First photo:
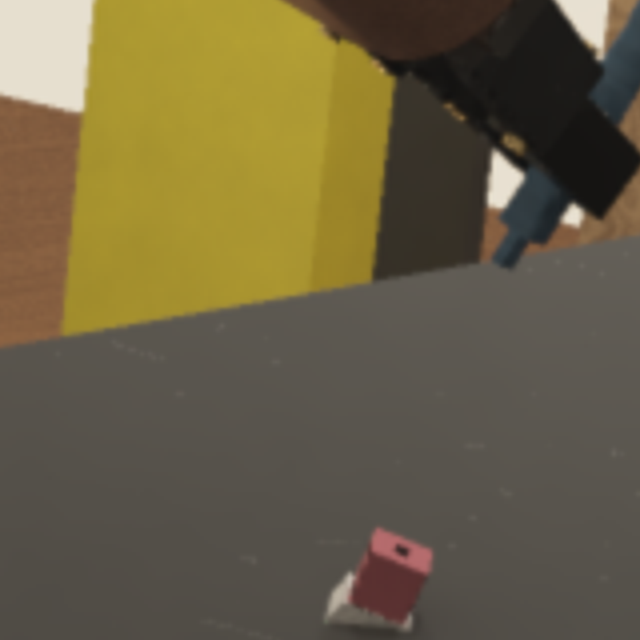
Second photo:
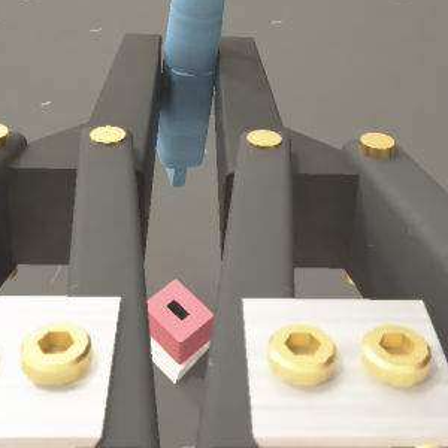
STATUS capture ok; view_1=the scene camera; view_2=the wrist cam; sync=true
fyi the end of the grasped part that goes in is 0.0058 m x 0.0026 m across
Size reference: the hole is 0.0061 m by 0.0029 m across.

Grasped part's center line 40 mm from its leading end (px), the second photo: (197, 9)

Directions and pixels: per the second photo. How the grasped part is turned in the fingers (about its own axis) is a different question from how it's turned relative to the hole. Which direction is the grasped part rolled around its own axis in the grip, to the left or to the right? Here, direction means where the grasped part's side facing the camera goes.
Right
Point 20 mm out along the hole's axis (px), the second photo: (178, 264)

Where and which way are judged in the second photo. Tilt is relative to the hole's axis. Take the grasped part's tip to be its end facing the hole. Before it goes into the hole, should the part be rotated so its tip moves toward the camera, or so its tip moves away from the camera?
It should be rotated so its tip moves away from the camera.

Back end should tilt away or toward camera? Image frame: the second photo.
toward

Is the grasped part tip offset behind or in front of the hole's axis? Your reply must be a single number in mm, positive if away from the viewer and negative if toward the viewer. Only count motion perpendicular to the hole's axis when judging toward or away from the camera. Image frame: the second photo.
-7

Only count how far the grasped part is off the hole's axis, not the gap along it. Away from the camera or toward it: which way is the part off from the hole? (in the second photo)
toward
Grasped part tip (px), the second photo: (174, 177)
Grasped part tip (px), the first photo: (501, 264)
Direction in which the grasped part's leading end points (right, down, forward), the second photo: [-0.15, 0.81, 0.57]
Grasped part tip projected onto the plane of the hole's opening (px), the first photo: (373, 546)
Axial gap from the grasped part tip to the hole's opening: 60 mm
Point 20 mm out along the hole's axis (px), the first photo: (444, 458)
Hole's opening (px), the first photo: (402, 550)

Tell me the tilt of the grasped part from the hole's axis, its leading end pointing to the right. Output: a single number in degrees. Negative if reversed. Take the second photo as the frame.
-5

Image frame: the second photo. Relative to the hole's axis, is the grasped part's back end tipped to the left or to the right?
Right
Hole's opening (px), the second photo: (177, 310)

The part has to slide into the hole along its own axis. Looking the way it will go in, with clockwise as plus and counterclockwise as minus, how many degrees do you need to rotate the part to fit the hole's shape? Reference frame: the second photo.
-29°

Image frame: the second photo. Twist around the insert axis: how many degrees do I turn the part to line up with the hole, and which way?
29°, counterclockwise

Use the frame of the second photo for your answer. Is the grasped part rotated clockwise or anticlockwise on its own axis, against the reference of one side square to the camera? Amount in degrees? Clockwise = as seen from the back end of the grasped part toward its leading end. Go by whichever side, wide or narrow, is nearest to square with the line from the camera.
Anticlockwise, 18 degrees
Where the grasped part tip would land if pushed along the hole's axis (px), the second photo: (173, 334)
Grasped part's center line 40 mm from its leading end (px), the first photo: (614, 84)
